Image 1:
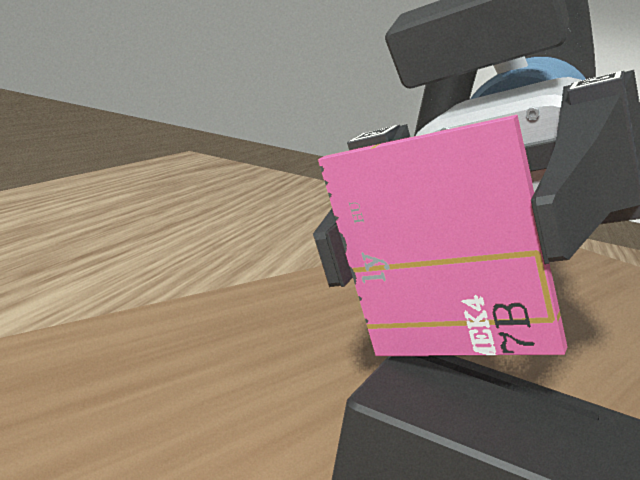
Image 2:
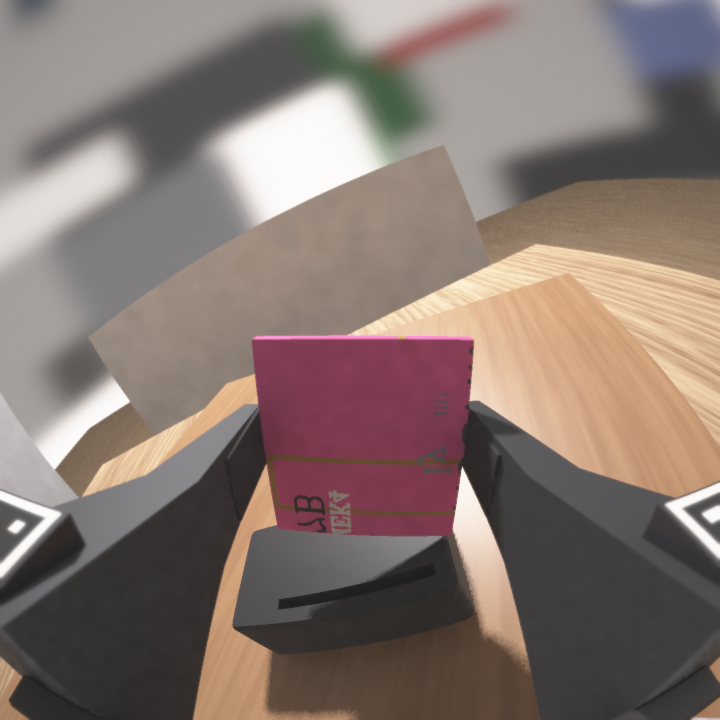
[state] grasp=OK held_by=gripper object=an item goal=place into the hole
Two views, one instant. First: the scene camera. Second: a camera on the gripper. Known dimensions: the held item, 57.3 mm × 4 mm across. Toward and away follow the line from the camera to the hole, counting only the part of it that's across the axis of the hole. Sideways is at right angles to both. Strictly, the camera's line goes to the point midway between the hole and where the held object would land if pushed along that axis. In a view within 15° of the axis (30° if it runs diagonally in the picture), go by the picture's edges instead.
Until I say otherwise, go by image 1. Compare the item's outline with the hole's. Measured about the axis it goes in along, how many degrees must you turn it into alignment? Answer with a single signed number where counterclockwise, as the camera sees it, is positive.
+4.7 degrees
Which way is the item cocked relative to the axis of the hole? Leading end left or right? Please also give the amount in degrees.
Right, 24.6 degrees
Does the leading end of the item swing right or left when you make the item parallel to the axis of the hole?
Left
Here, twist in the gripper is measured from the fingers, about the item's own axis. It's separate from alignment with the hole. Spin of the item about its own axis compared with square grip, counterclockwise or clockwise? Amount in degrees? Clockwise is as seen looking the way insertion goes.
Clockwise, 4.7 degrees
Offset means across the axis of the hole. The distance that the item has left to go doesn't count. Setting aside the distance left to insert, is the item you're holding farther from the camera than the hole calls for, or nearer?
Nearer
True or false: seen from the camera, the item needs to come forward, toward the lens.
False
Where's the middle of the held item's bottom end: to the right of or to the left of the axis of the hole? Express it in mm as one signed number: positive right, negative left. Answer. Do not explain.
-12.4
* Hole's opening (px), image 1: (500, 383)
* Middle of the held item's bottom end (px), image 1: (464, 352)
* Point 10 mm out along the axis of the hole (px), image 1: (508, 354)
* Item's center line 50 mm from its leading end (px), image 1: (422, 189)
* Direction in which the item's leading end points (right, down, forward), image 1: [0.28, 0.93, 0.24]
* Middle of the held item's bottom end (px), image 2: (363, 531)
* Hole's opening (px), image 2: (350, 591)
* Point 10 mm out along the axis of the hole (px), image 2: (336, 578)
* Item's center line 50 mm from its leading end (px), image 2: (361, 390)
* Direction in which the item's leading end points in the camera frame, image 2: [0.02, 0.96, 0.27]
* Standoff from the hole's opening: 12.3 mm
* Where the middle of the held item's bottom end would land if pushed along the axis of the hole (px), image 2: (378, 550)
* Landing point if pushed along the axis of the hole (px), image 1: (455, 389)
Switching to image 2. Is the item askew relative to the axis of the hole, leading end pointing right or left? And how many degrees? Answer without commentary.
Left, 24.9 degrees
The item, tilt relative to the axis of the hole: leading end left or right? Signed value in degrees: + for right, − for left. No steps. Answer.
-24.9
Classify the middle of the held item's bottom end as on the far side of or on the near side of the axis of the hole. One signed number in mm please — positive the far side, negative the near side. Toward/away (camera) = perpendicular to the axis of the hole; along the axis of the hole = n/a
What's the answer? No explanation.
6.5
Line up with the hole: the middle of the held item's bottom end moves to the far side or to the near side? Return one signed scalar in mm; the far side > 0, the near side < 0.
-6.5
